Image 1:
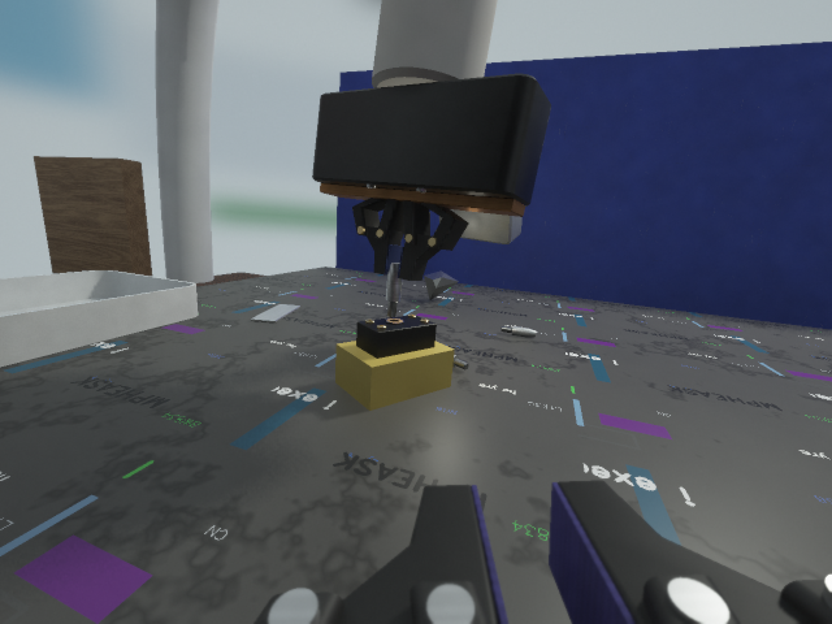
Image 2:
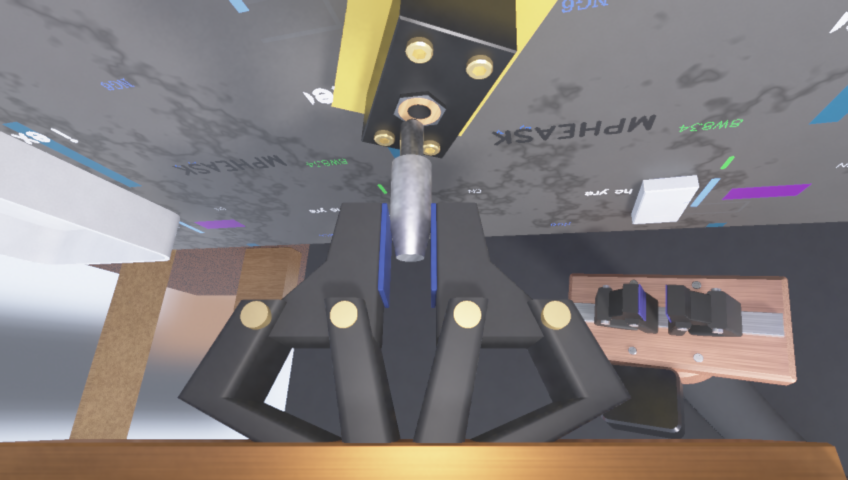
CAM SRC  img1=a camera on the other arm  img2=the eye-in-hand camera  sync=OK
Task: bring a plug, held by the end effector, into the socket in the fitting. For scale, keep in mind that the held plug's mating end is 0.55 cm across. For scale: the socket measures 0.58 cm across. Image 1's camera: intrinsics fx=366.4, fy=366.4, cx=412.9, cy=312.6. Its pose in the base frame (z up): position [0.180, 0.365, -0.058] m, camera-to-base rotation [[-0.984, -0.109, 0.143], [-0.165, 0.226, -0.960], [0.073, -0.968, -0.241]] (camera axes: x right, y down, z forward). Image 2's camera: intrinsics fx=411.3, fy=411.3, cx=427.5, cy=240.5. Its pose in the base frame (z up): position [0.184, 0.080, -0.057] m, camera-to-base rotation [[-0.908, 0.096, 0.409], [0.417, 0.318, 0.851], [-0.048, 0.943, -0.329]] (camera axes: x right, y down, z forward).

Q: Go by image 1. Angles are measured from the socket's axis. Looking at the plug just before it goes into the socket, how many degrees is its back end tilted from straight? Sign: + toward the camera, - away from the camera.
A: +2°
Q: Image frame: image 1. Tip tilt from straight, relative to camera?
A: 2° away from the camera.
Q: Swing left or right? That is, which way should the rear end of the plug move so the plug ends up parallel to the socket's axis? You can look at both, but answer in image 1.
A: Left
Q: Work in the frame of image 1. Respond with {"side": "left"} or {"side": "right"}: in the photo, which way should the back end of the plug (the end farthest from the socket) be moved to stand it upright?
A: {"side": "left"}
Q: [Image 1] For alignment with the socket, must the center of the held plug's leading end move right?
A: Yes
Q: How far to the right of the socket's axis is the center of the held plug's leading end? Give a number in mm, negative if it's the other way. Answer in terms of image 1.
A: -2.2
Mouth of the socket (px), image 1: (394, 320)
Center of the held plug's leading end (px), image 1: (391, 317)
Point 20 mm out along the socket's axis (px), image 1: (396, 288)
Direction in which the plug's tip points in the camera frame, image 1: [-0.11, 0.96, 0.28]
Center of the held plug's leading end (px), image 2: (412, 123)
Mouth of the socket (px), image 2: (419, 111)
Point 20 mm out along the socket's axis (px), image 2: (414, 188)
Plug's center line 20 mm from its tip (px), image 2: (411, 200)
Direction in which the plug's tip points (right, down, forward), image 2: [0.00, -0.95, 0.32]
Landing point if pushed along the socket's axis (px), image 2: (412, 115)
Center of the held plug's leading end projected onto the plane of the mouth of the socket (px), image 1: (391, 320)
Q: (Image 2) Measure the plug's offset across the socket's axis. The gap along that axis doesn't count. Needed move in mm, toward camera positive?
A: 1.7 mm
